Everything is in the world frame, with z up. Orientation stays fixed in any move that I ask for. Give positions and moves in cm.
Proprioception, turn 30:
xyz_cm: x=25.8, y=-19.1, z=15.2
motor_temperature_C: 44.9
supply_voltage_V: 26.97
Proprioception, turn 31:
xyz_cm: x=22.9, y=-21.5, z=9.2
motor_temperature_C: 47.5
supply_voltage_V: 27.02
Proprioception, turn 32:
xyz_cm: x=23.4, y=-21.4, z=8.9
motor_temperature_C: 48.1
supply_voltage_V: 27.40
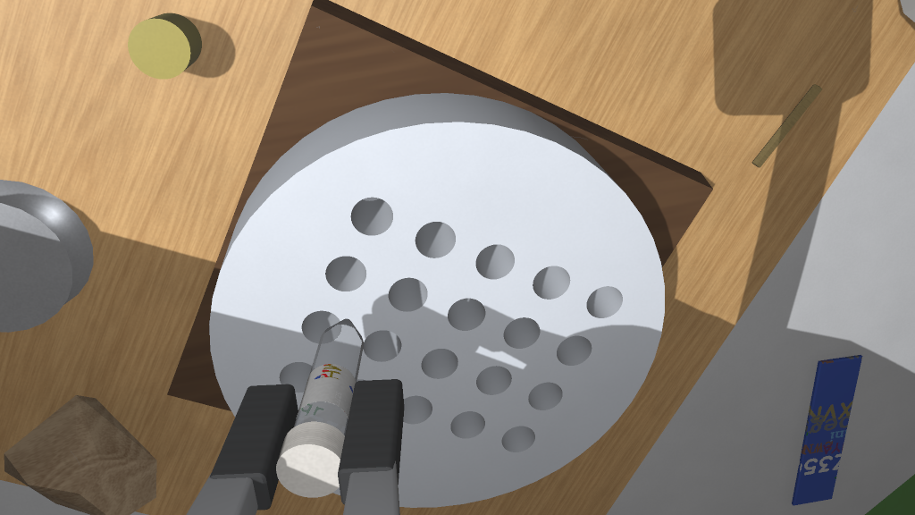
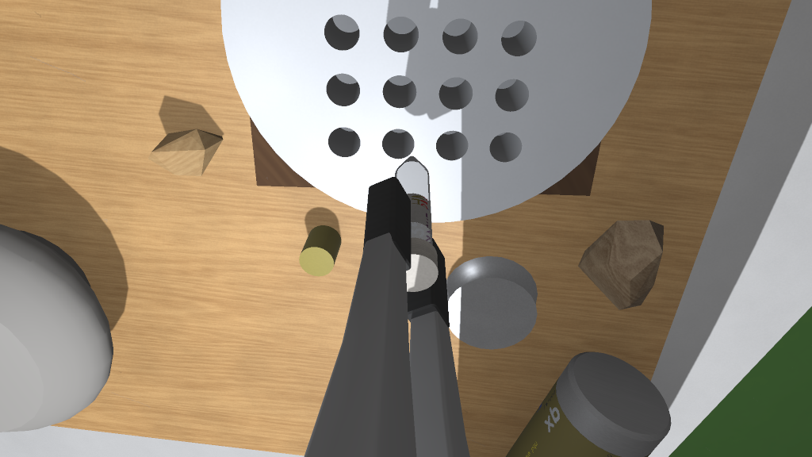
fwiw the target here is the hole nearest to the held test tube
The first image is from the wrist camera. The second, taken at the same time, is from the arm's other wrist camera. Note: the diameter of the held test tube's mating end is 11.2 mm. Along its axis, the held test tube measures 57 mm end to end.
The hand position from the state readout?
x=23.4, y=-21.4, z=8.9
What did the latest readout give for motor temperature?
48.1 C
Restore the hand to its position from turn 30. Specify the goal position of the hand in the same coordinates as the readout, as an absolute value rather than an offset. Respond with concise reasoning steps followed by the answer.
Now at x=23.4, y=-21.4, z=8.9
Move by x=2.4, y=2.3, z=6.3
x: 23.4 + 2.4 = 25.8
y: -21.4 + 2.3 = -19.1
z: 8.9 + 6.3 = 15.2
Final answer: x=25.8, y=-19.1, z=15.2
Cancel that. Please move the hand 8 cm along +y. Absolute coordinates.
x=23.4, y=-13.4, z=8.9
